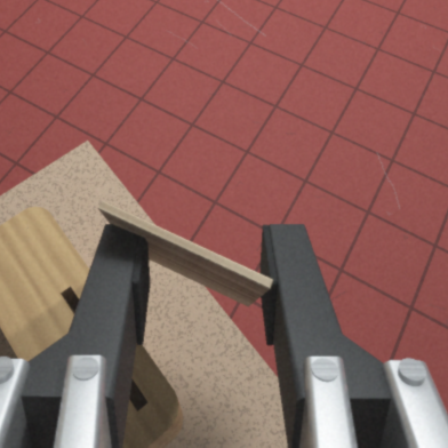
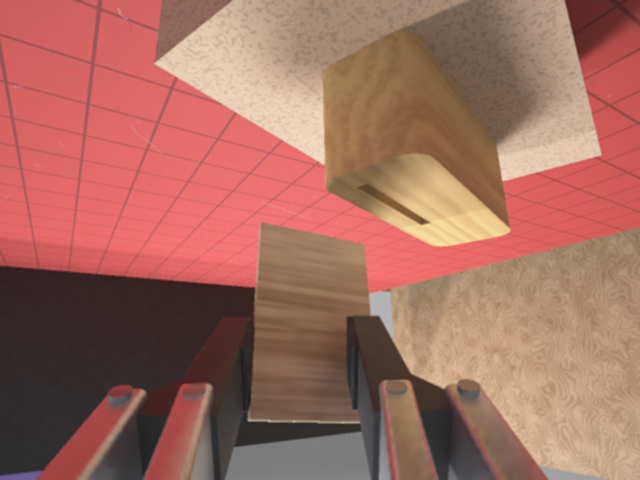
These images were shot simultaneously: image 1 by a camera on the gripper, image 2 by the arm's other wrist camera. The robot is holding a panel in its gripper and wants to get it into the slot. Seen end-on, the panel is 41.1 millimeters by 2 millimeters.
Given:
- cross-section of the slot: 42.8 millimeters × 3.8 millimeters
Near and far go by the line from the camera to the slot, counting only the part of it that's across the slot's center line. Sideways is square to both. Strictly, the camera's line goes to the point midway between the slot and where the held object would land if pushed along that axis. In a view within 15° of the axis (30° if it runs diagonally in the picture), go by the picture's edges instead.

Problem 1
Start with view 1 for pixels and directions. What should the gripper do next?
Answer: Swing the panel's rear end 4° right and 11° away from the camera, pivoting on its tip. Twist it 27° clockwise, as seen from its rear end. Shift the panel 32.3 mm left and 9.4 mm towards the camera. Then push it straight in.
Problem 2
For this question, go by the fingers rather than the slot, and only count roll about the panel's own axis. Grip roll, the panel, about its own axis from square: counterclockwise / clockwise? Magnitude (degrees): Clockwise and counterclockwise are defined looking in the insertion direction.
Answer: 25° clockwise
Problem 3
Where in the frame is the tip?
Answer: [190, 275]
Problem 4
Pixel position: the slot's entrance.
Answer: [102, 345]
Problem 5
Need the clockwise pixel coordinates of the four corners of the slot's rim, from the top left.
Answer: [60, 293], [70, 285], [148, 402], [137, 411]
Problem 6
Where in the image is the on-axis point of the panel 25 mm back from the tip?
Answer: [188, 265]
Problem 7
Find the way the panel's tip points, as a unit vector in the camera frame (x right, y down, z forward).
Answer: [0.02, 0.37, 0.93]
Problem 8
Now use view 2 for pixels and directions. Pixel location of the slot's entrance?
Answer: [398, 207]
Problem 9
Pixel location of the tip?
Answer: [314, 234]
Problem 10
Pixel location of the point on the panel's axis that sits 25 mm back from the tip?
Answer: [315, 299]
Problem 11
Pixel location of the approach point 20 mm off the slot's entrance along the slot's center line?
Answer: [403, 268]
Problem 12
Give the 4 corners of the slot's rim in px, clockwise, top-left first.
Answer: [356, 187], [368, 183], [431, 223], [421, 225]
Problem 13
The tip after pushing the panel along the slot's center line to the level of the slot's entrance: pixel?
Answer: [314, 229]
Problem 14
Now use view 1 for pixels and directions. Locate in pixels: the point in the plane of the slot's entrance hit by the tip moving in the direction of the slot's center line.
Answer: [190, 277]
